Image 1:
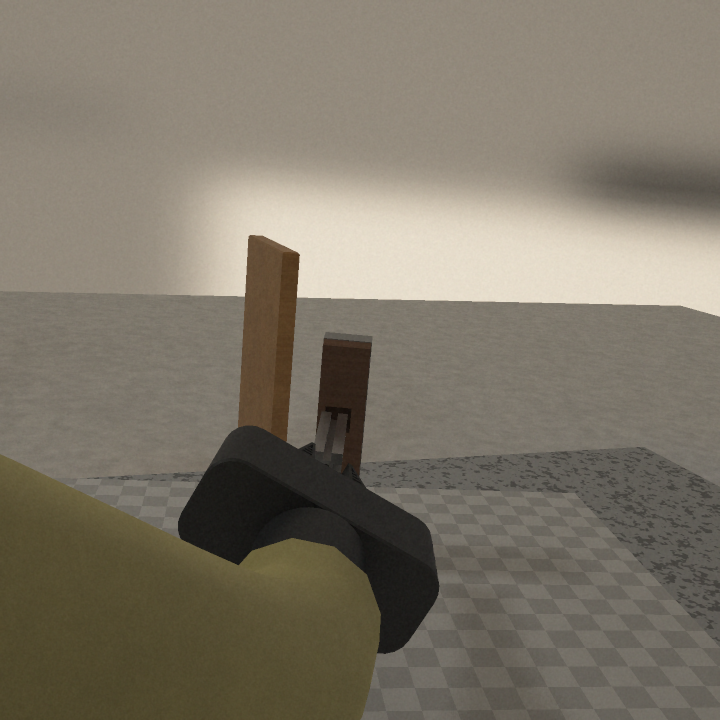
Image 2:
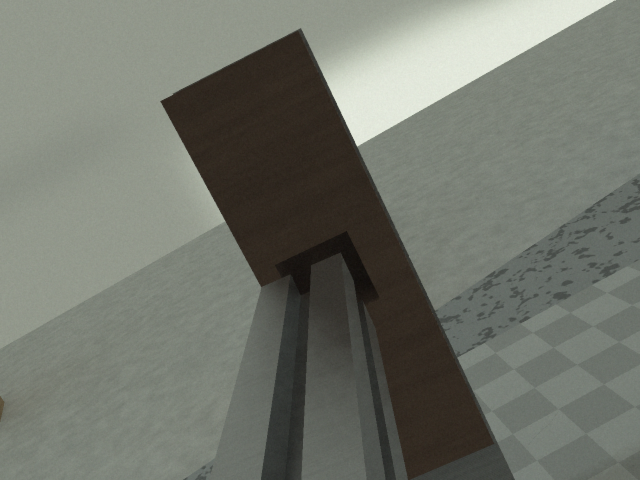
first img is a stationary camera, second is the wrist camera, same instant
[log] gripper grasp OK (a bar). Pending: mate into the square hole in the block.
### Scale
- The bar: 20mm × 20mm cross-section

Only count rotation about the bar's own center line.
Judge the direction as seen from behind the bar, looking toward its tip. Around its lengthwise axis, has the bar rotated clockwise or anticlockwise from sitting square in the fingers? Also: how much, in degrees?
Anticlockwise, 24°

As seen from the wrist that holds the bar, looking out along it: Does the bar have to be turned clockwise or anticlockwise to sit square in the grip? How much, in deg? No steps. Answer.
Clockwise, 24°

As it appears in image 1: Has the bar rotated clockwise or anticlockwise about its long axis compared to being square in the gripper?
Anticlockwise

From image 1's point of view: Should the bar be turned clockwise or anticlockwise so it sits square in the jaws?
Clockwise
